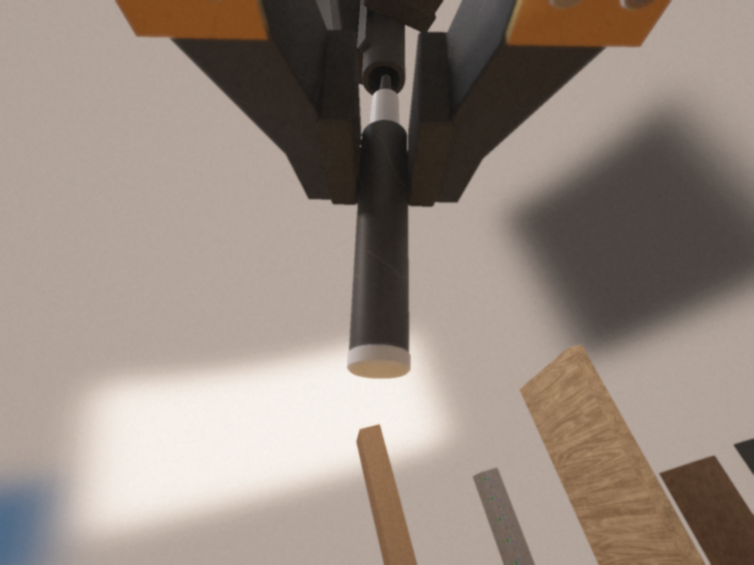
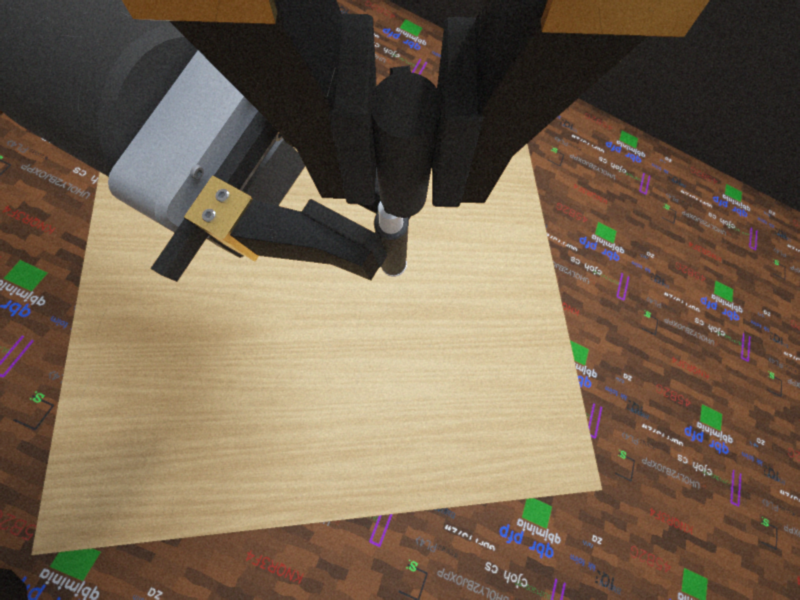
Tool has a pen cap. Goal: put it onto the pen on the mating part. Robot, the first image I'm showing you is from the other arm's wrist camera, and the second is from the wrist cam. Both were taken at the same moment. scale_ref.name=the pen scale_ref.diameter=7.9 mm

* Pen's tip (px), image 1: (386, 78)
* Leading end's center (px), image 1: (383, 80)
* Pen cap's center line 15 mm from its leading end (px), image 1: (384, 47)
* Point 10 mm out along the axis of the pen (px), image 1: (386, 54)
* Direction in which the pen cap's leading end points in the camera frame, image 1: [-0.02, 0.89, -0.45]
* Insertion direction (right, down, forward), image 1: [-0.03, 0.89, -0.45]
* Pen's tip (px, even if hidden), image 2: (389, 196)
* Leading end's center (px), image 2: (403, 195)
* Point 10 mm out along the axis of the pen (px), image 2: (388, 181)
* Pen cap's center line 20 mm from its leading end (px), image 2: (404, 161)
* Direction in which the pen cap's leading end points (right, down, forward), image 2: [0.00, 0.15, 0.99]
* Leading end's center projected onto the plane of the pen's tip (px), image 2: (403, 201)
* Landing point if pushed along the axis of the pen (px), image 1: (383, 90)
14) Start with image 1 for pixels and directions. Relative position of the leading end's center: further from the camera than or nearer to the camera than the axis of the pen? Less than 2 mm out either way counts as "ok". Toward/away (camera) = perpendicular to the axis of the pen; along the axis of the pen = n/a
Further
